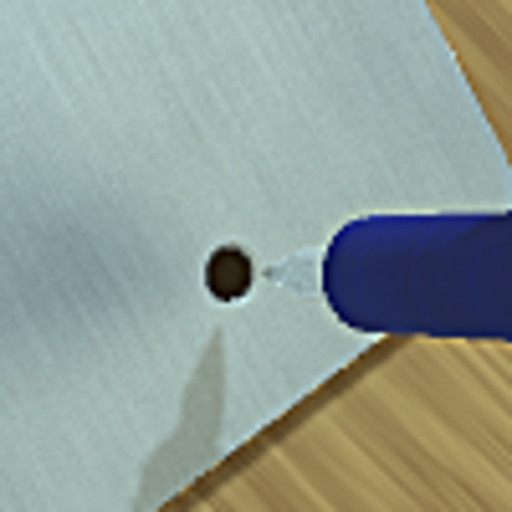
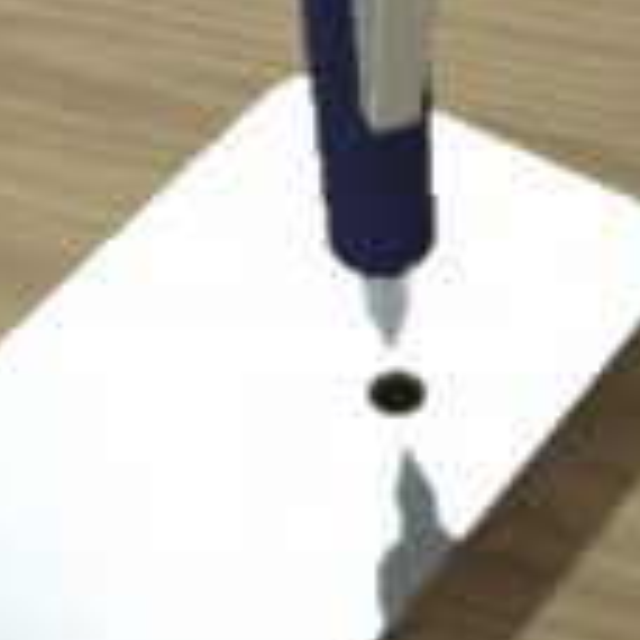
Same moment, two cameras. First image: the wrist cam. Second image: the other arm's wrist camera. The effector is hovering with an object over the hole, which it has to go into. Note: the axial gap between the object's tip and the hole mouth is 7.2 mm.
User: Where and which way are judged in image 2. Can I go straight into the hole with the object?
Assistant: Yes. It's lined up and straight, so push it straight in.
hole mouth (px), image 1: (233, 274)
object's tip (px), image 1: (265, 272)
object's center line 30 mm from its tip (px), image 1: (438, 275)
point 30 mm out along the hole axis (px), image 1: (391, 277)
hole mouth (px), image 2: (397, 392)
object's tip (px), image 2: (391, 352)
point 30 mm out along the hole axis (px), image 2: (380, 217)
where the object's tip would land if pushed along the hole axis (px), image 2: (395, 390)
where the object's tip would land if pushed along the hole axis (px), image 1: (232, 272)
